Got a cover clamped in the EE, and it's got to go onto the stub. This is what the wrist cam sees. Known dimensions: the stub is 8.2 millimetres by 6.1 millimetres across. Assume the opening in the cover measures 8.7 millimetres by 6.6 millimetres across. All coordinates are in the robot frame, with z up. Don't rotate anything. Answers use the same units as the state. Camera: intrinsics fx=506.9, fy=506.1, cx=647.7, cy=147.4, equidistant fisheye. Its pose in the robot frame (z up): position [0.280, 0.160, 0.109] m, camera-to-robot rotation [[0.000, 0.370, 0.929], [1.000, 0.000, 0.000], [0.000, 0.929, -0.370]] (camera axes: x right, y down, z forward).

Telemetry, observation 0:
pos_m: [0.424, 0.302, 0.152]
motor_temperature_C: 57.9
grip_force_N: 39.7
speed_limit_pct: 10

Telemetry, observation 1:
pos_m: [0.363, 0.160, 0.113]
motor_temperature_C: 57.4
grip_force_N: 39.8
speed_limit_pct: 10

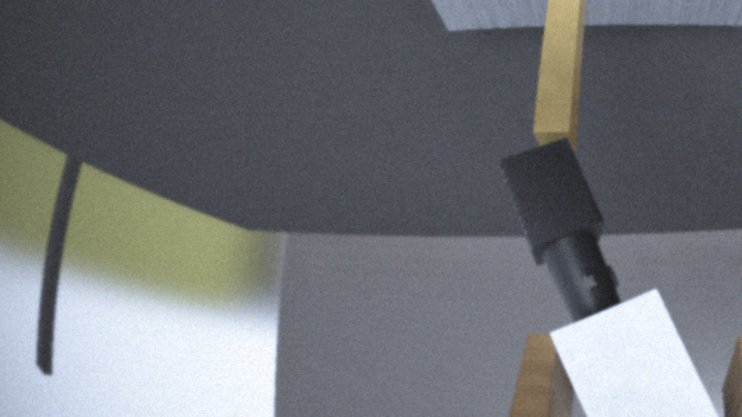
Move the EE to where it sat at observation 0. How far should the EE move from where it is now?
[0.061, 0.142, 0.039]
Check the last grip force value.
39.8 N
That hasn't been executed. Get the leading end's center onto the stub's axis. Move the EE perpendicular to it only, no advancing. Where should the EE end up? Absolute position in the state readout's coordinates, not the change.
[0.363, 0.163, 0.113]
